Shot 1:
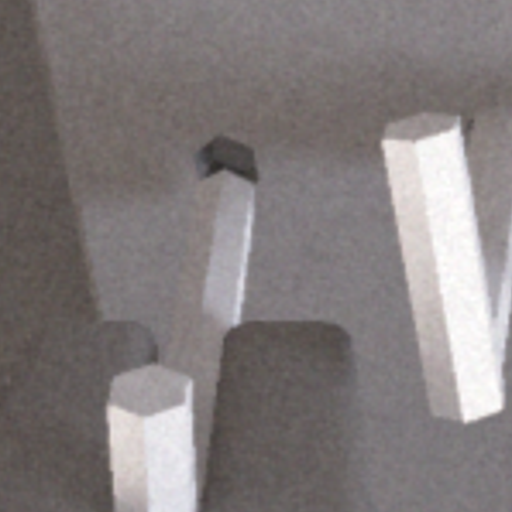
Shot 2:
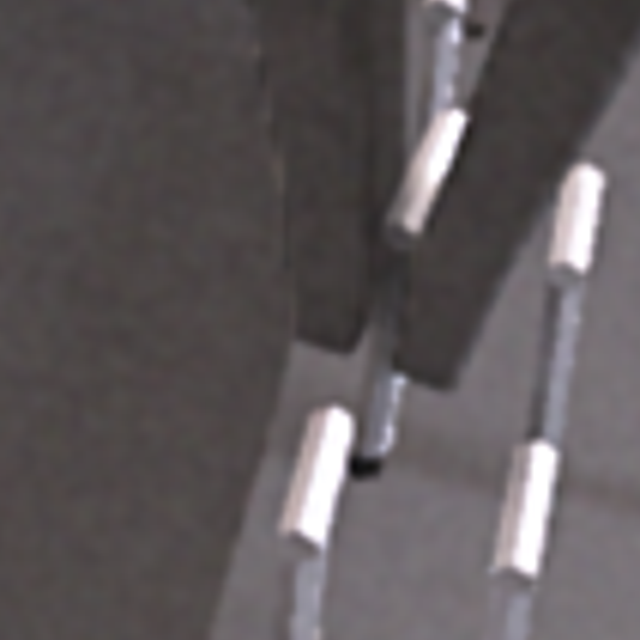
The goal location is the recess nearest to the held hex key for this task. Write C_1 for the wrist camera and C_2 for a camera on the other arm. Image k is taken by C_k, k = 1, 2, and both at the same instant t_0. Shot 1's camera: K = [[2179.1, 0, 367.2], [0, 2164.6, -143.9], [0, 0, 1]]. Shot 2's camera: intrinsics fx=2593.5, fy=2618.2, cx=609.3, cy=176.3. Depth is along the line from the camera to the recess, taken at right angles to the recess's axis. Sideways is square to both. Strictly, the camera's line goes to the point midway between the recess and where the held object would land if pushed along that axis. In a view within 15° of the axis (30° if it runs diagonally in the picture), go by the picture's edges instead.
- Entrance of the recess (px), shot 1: (226, 167)
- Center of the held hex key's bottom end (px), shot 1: (225, 194)
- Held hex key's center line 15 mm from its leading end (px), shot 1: (201, 350)
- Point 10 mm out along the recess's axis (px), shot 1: (192, 235)
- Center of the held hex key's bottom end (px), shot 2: (370, 443)
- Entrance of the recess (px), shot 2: (362, 465)
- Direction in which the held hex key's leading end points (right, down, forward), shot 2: [-0.17, 0.64, 0.75]
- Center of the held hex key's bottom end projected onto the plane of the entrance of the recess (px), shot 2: (367, 469)
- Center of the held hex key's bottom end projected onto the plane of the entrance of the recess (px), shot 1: (236, 172)

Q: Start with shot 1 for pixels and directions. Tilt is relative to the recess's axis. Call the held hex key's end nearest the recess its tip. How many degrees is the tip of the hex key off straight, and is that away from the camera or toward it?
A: 7°, toward the camera

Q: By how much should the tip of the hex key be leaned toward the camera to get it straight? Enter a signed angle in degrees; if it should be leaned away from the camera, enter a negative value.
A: -7°

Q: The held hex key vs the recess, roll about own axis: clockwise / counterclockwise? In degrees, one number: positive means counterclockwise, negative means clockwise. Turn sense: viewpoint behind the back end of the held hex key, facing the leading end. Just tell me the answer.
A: -10

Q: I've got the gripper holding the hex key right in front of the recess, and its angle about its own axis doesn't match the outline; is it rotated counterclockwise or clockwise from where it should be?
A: It's rotated 10° clockwise from where it should be.

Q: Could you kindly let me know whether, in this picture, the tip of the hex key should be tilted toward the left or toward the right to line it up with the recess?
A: The tip should be tilted toward the right.

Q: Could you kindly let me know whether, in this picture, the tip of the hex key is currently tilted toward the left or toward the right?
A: The tip is tilted toward the left.

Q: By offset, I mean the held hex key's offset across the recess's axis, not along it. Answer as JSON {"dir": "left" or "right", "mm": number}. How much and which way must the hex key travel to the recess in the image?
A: {"dir": "left", "mm": 1}

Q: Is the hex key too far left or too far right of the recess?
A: right

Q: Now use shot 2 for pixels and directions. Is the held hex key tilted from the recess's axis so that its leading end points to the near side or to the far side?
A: Far side

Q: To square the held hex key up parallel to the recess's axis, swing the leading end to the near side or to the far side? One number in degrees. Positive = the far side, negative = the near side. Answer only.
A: -11
